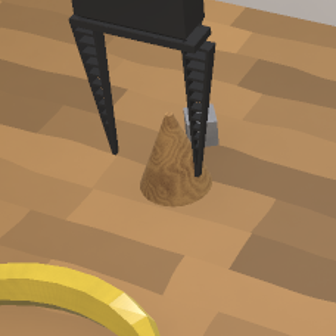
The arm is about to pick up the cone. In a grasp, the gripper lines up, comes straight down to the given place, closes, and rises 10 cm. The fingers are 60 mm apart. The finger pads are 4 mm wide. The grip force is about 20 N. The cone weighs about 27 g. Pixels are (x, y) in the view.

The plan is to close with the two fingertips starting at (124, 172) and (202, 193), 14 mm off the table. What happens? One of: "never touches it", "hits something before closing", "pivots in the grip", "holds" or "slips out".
slips out
